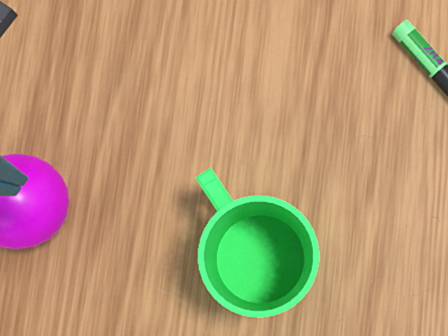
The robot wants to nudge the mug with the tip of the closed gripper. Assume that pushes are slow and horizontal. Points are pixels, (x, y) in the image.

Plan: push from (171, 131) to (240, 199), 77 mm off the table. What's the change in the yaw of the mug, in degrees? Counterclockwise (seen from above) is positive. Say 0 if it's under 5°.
-10
